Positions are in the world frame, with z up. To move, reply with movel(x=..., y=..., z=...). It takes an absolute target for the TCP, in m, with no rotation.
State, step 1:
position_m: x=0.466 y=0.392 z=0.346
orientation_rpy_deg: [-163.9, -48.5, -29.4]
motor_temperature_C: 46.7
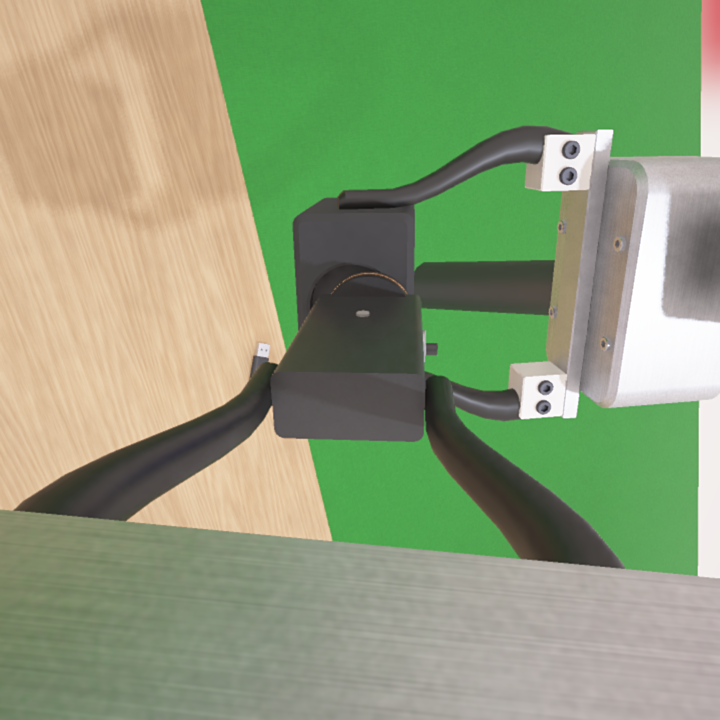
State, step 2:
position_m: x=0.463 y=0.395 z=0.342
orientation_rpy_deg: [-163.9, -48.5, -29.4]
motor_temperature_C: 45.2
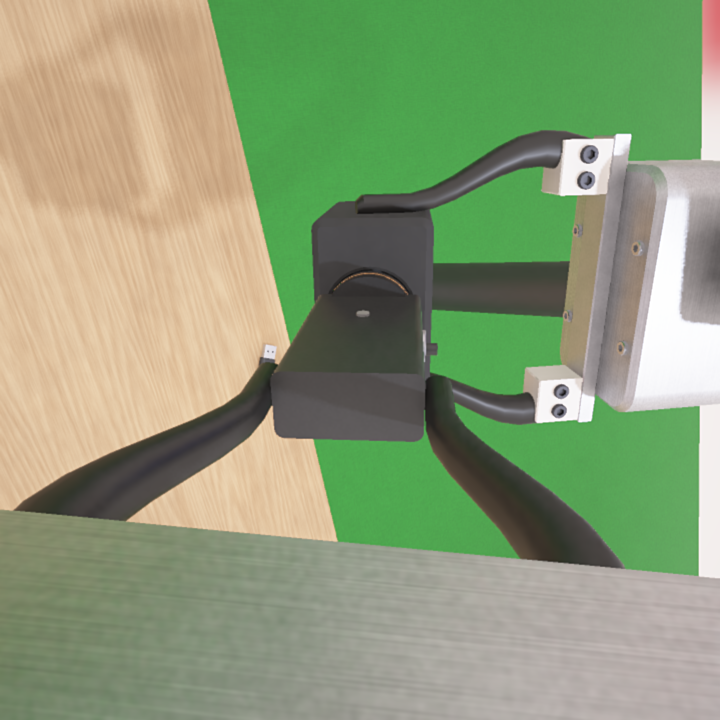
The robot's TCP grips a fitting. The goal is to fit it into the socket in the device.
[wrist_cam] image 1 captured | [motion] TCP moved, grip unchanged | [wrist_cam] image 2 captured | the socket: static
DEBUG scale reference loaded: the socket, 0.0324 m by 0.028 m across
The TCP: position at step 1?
x=0.466 y=0.392 z=0.346
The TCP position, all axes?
x=0.463 y=0.395 z=0.342
